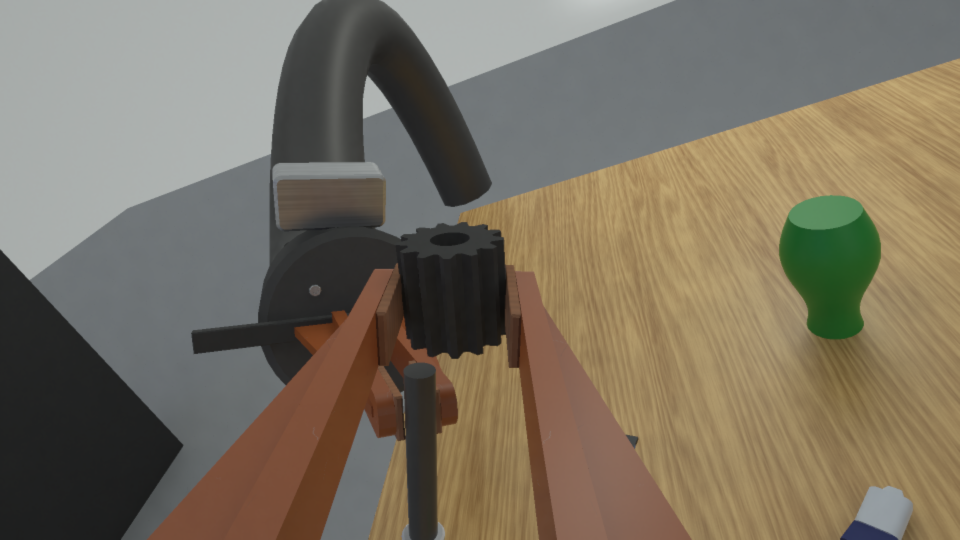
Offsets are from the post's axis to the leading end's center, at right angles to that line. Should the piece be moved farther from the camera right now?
No
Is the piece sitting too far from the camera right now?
Yes
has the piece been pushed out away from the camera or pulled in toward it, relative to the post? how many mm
pushed out away from the camera, 1 mm
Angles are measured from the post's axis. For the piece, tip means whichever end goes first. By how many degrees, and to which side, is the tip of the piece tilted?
4° to the right
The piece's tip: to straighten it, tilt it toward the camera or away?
Toward, by 3°.
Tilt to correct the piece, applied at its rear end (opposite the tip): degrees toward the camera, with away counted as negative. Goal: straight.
-3°
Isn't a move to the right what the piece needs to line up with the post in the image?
No
